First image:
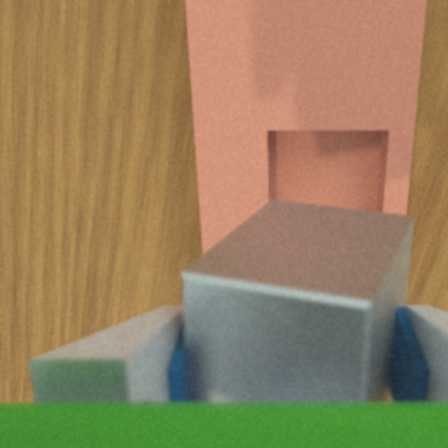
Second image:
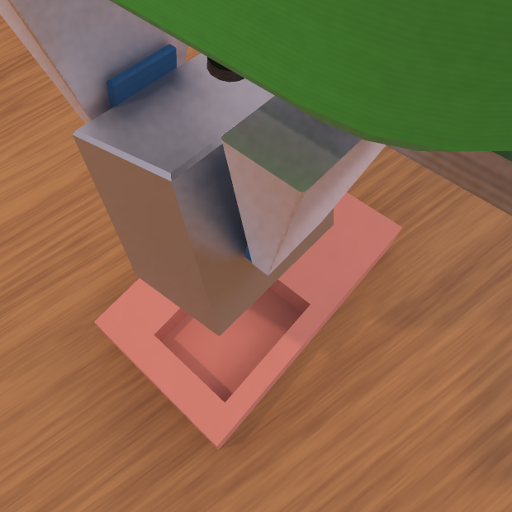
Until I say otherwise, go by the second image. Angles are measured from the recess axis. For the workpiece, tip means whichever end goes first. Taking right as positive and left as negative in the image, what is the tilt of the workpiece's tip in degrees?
9°

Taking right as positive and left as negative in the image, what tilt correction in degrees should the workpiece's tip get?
-9°

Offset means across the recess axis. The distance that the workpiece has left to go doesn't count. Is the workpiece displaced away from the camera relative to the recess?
Yes

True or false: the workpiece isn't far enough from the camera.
False

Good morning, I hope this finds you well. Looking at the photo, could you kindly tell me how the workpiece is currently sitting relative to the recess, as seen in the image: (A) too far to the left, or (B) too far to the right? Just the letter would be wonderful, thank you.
B

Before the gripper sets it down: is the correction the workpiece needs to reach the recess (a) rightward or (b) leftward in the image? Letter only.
b

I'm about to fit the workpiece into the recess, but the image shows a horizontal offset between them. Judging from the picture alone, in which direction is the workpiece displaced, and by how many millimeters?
Right, 0.7 mm.

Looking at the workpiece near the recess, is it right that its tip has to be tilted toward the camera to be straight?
No

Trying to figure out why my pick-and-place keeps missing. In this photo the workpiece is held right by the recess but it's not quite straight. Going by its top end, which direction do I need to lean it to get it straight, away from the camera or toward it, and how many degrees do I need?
Toward the camera, 18°

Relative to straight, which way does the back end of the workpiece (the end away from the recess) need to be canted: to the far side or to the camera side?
Camera side
